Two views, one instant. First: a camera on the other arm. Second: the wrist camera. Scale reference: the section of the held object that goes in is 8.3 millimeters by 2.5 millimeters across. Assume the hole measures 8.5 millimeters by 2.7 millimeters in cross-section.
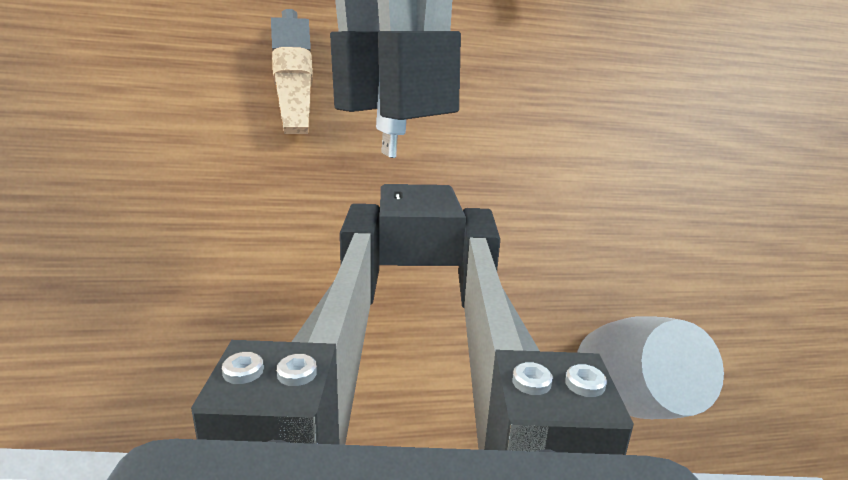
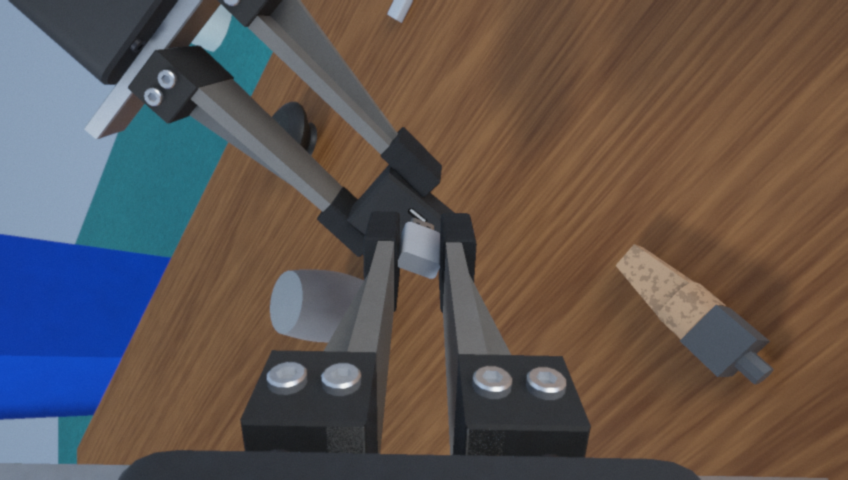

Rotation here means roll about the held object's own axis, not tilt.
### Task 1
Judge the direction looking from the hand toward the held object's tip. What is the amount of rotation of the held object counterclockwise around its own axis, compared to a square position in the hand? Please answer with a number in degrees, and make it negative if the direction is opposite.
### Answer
-20.5
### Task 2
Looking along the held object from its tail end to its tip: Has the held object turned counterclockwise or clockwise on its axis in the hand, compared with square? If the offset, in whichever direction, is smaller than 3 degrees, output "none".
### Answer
clockwise
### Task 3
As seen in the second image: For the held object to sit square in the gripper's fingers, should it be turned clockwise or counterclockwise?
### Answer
counterclockwise
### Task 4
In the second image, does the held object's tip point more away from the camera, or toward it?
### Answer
away
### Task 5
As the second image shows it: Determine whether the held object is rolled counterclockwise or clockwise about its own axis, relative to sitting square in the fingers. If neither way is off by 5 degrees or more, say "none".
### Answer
clockwise
